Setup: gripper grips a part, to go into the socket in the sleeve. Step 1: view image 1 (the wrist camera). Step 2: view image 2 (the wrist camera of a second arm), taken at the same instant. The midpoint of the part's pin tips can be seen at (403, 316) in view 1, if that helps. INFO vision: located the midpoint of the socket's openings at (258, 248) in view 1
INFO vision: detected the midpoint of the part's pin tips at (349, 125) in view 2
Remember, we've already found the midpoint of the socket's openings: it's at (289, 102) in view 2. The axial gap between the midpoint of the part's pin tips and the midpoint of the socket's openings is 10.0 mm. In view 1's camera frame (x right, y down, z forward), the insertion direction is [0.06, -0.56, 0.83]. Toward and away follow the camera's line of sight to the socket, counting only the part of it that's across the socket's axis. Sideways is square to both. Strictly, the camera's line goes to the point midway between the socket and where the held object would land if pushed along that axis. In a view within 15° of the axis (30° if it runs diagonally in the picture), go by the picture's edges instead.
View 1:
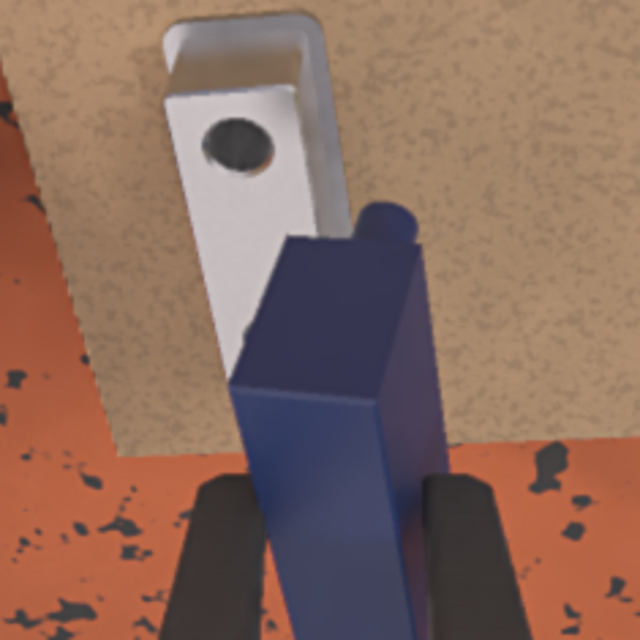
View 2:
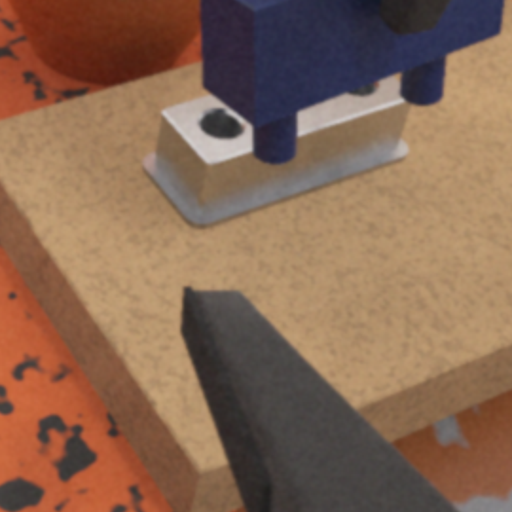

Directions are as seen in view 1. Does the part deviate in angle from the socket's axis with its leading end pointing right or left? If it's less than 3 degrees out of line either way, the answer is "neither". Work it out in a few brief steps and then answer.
Leading end at (403, 316)
30 mm back along its center line: (342, 532)
If it were straight, that would be at (394, 519)
The difference has a component of 49.1 px left
At about 10.09 px/mm, that's 49.1 / 10.09 = 4.9 mm
Its rear end leans asin(4.9 / 30) = 9° that way, so its leading end points right
=> right

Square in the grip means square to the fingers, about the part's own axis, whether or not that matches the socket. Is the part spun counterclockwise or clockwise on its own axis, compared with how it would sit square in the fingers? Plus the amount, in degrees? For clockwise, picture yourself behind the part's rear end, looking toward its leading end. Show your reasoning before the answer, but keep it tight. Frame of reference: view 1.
Across its leading end, its midline runs from (375, 314) to (431, 319)
Square in the fingers, that would run from (374, 311) to (431, 321)
So it's rolled about 8° counterclockwise
=> counterclockwise, 8 degrees

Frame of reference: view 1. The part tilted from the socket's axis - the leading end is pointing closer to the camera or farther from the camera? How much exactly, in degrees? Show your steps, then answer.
If it were straight, the part would be seen about 41° from end-on
It's seen about 48° from end-on
Its rear end leans 48 - 41 = 7° farther from the camera, so its leading end points closer to the camera
=> closer, 7 degrees

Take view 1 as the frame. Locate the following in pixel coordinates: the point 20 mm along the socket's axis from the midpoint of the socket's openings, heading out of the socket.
(237, 361)

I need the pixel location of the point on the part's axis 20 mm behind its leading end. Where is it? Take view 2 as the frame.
(354, 19)

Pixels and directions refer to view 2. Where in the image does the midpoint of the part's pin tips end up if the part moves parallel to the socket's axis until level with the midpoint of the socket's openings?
(336, 169)

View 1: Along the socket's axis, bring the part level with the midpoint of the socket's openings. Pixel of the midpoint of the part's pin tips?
(405, 262)

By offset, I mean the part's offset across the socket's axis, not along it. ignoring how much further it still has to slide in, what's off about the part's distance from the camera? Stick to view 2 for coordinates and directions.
it's too close
